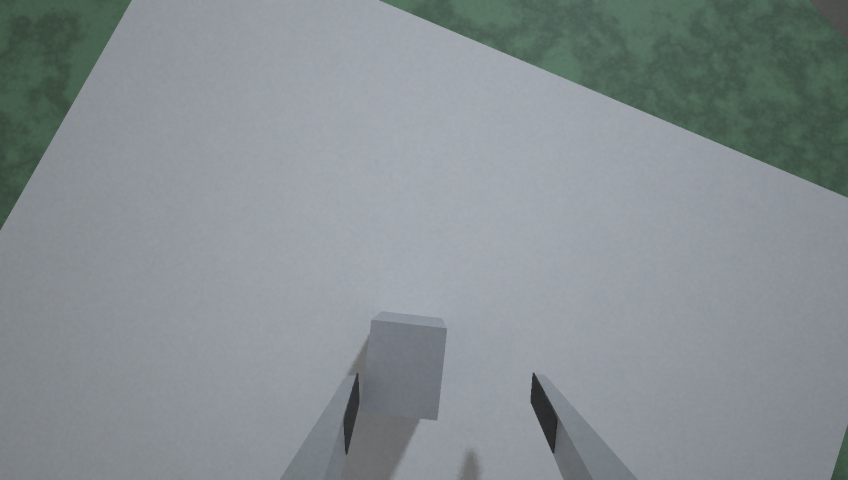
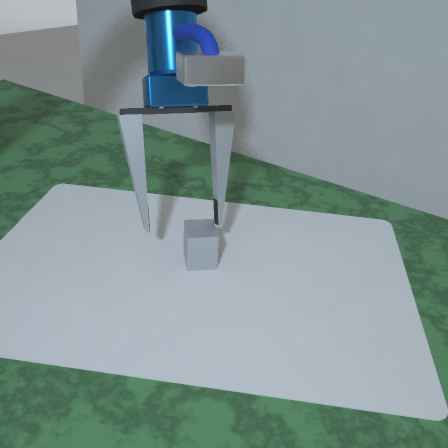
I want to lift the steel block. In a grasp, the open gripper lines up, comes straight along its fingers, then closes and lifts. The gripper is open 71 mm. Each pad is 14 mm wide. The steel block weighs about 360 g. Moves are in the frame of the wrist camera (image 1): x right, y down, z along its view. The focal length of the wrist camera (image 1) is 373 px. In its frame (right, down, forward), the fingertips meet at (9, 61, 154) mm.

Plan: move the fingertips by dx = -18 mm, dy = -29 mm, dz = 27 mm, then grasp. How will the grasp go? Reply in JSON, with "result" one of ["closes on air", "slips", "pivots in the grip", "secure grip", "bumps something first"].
{"result": "secure grip"}
